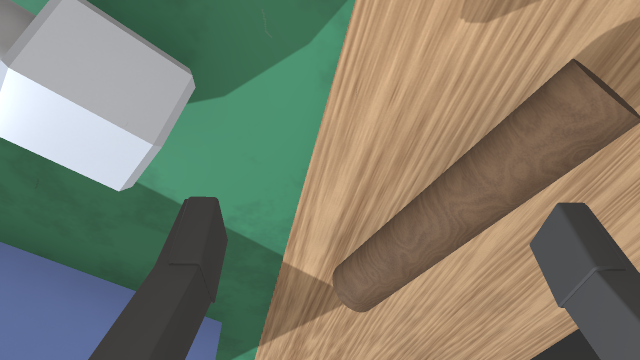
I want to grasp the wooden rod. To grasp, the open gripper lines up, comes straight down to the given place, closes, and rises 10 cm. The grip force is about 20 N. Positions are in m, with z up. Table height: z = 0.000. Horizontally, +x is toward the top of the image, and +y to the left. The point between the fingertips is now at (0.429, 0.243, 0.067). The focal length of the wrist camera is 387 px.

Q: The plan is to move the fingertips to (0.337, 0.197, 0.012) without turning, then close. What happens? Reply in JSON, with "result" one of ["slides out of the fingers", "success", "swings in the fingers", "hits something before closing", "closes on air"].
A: {"result": "success"}
